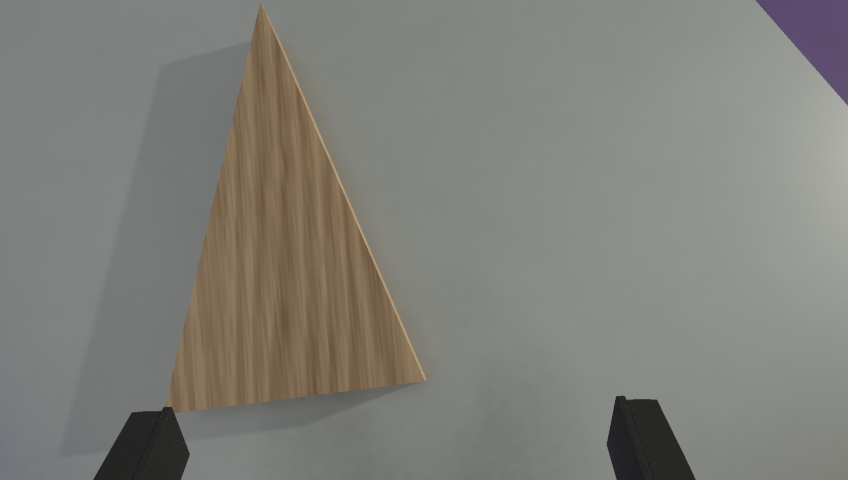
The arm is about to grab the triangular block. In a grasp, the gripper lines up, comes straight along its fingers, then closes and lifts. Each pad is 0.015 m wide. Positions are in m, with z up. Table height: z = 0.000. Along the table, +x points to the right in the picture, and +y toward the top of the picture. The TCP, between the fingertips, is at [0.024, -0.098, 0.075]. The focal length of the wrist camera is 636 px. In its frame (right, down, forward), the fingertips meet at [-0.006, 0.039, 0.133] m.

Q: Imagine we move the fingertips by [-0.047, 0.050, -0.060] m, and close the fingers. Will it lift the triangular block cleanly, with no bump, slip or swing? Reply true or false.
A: true

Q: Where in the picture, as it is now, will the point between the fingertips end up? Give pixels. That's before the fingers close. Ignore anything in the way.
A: [261, 243]

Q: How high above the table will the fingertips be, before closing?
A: 0.015 m
